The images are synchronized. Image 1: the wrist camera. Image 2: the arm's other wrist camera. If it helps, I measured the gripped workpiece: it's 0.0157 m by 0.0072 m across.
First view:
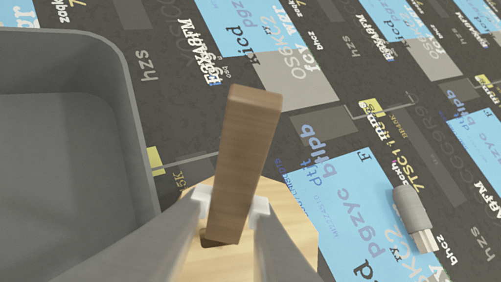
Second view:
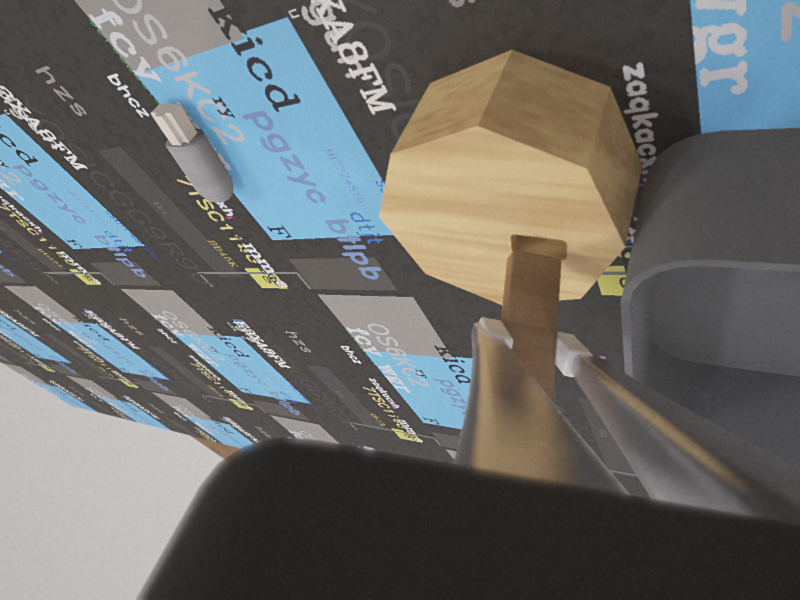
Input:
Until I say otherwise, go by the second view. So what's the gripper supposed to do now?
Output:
Swing the gripped workpiece's rear end 11.5° left and 12.1° closer to the camera, pivoting on its tip. Twist it 24.0° counterclockwise, as seen from its rear end. Shift the gripped workpiece 1 mm farther from the camera. Then guide it straight in.
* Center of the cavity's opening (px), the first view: (218, 236)
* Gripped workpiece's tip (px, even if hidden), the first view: (222, 235)
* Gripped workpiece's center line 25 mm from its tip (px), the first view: (229, 205)
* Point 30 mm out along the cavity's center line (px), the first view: (241, 215)
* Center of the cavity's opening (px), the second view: (538, 247)
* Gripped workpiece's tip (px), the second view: (534, 257)
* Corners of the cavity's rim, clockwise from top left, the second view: (509, 233), (567, 240), (567, 260), (511, 253)
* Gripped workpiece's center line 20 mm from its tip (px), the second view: (529, 317)
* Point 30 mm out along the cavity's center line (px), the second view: (514, 323)
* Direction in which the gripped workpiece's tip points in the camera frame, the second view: [0.16, -0.92, 0.35]
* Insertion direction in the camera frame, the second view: [0.36, -0.79, 0.50]
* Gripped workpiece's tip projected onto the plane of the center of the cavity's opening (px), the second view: (538, 244)
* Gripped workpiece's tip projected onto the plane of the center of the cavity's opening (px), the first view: (218, 238)
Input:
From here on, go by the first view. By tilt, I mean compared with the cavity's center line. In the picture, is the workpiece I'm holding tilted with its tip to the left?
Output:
No
